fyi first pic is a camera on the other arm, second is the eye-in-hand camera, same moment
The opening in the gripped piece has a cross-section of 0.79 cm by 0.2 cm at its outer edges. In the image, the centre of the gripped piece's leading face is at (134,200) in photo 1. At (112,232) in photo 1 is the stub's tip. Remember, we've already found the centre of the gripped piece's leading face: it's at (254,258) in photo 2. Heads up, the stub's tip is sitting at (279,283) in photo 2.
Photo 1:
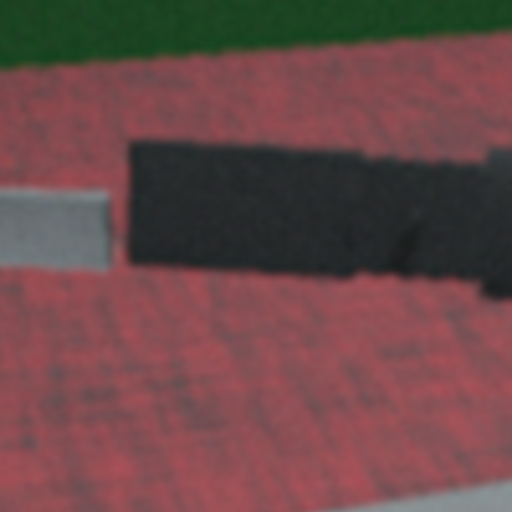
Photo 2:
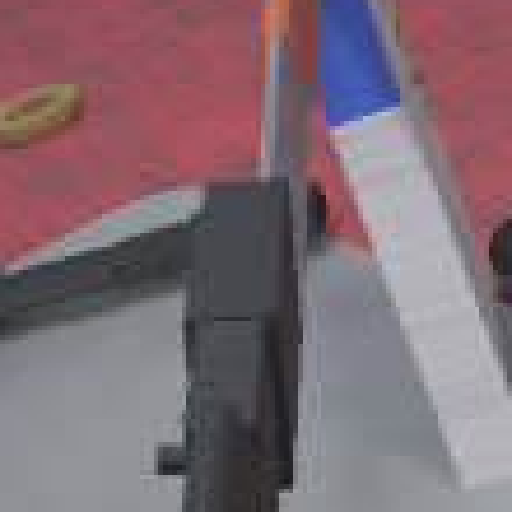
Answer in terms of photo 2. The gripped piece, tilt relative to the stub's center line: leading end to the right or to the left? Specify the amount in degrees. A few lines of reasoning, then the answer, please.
Leading end at (254,258)
20 mm back along its center line: (239,404)
If it were straight, that would be at (243,398)
The difference has a component of 4.2 px to the left
At about 17.53 px/mm, that's 4.2 / 17.53 = 0.2 mm
Its tail end leans asin(0.2 / 20) = 1° that way, so its leading end points to the right
Answer: 1 deg right

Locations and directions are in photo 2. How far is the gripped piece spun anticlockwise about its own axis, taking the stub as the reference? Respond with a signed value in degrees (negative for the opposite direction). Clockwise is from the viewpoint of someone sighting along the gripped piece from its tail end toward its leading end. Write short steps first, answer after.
Across its leading end, its midline runs from (212,260) to (295,255)
Matched to the stub, that would run from (214,270) to (293,245)
So it's rolled about 15° clockwise
Answer: -15

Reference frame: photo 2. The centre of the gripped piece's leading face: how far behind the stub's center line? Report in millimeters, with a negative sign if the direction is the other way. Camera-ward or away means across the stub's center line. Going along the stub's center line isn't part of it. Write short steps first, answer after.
Photo 2: leading end at (254,258), stub at (279,283)
Photo 1: leading end at (134,200), stub at (112,232)
Let g be the gap along the axis, d the offset away from photo 2's camera, and s the offset to the right in photo 2
s ≈ -1.8 mm
In photo 2 it looks -1.6 mm out along the axis: 0.41 g + 0.91 d + 0.01 s = -1.6
In photo 1 it looks 1.9 mm out along the axis: 0.96 g - 0.02 d + 0.27 s = 1.9
Solving: g = 2.4 mm, d = -2.8 mm
Answer: -2.8
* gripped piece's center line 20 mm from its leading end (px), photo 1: (352,214)
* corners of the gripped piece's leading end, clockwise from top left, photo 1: (128,137), (145,136), (140,262), (123,266)
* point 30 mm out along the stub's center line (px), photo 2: (269,509)
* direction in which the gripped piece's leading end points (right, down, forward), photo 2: [0.01, -0.37, 0.93]
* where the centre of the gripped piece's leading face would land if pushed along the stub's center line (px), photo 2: (255,243)
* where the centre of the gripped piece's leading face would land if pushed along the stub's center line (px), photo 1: (108,199)
